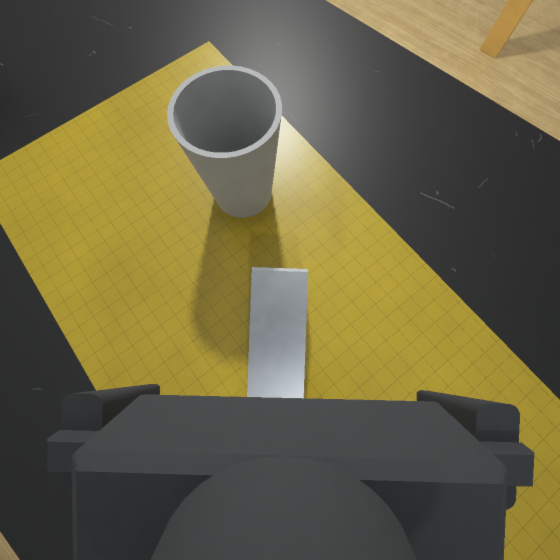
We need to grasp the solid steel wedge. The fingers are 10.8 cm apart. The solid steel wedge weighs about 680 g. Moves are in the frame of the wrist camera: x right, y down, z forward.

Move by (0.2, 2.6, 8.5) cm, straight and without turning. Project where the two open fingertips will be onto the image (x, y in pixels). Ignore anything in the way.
(207, 387) and (367, 391)

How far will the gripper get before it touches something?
All the way
